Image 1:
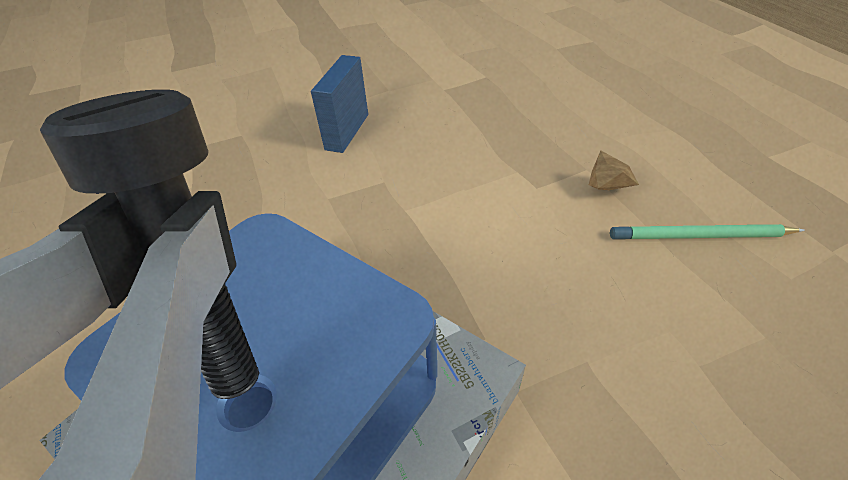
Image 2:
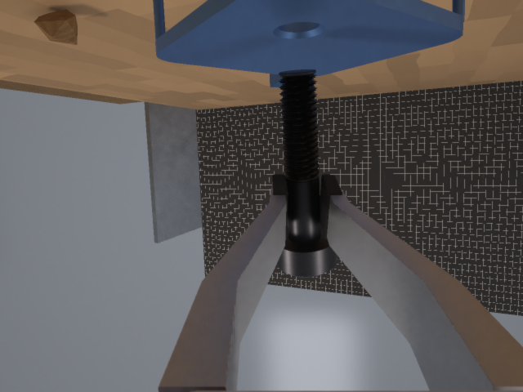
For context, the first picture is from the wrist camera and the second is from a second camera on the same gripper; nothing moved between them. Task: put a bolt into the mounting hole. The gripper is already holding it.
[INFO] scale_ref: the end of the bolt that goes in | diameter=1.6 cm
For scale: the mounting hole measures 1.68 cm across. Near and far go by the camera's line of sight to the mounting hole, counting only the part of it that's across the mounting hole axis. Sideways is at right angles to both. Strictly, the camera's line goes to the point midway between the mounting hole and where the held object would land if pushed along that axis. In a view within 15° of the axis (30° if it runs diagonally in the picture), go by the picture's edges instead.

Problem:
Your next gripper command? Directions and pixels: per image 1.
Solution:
Tilt the bolt's rear end 9° to the left and 13° nearer to the camera, pivoting on its tip. Move the bolt 1.0 mm to the left. Then slide it straight in.
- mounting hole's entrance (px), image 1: (246, 401)
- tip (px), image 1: (235, 380)
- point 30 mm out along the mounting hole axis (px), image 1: (215, 360)
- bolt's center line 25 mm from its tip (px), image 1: (210, 323)
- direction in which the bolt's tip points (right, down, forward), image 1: [0.08, 0.84, 0.53]
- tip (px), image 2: (297, 71)
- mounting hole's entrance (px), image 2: (299, 31)
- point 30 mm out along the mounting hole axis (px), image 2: (300, 107)
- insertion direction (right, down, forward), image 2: [-0.04, -0.99, -0.12]
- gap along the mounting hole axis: 15.4 mm
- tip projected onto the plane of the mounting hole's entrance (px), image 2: (296, 31)
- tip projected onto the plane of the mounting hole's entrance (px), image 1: (249, 400)
